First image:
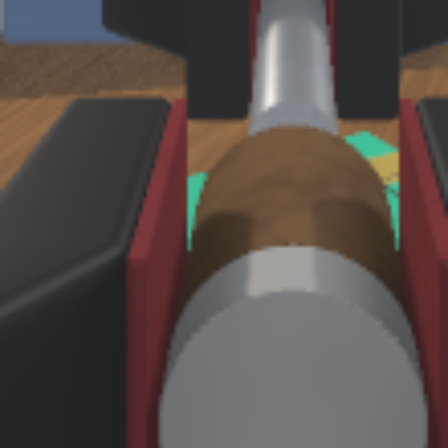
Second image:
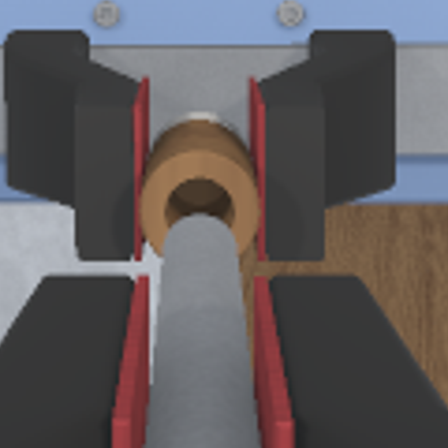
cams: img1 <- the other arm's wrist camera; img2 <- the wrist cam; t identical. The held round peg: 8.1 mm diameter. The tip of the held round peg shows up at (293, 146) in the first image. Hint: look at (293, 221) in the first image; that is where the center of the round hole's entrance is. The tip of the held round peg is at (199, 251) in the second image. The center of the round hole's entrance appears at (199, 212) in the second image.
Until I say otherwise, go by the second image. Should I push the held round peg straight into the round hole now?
Yes. It's lined up and straight, so push it straight in.
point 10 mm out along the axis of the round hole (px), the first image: (293, 167)
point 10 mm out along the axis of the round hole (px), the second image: (199, 238)
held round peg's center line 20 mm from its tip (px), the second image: (200, 324)
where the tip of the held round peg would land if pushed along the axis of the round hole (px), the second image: (199, 212)
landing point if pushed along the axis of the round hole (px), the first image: (293, 222)

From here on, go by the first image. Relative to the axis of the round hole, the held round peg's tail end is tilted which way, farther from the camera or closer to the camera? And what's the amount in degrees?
0°

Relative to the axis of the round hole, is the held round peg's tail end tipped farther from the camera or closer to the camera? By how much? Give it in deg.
0°
